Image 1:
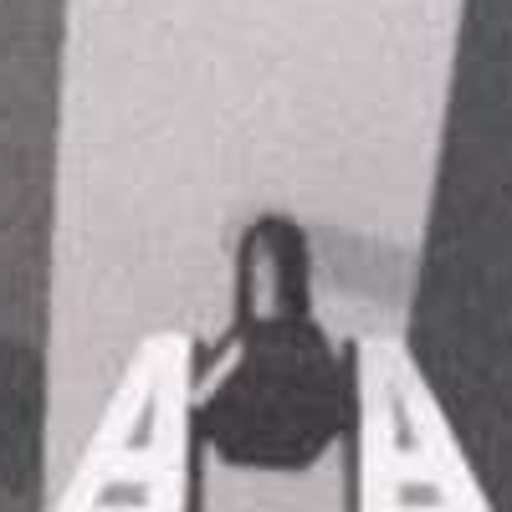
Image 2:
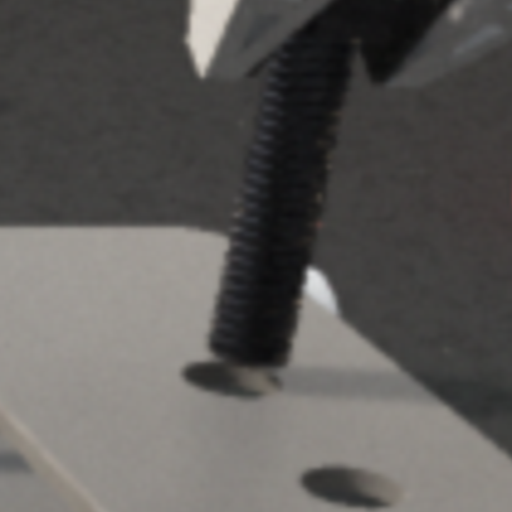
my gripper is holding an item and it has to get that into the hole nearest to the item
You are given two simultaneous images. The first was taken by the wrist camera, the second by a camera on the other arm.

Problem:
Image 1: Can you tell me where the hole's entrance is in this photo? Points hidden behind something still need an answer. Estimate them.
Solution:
(262, 237)
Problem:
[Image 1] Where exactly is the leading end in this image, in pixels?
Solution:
(272, 244)
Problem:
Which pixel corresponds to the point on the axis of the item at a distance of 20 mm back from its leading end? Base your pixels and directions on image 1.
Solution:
(272, 322)
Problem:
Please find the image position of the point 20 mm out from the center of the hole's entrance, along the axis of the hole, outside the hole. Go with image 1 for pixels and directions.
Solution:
(248, 309)
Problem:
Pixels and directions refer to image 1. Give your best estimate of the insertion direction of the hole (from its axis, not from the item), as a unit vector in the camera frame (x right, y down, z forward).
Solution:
[0.08, -0.40, 0.91]
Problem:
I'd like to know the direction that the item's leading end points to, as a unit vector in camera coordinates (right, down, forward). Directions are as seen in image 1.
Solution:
[0.02, -0.41, 0.91]
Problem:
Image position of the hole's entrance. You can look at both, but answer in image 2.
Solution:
(231, 379)
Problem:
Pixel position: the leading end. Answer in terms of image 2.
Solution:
(247, 355)
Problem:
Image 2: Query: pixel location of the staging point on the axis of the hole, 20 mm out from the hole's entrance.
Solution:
(263, 169)
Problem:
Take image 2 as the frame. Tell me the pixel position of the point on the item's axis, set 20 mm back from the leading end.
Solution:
(292, 146)
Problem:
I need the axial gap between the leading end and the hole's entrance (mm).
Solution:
2
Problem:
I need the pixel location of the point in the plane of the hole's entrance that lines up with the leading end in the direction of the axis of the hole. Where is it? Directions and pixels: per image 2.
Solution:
(244, 378)
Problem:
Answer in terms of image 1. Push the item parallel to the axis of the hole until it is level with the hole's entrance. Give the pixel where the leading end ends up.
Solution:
(274, 237)
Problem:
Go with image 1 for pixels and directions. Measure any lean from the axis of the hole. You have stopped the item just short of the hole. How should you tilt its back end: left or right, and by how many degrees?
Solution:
Left, 4°
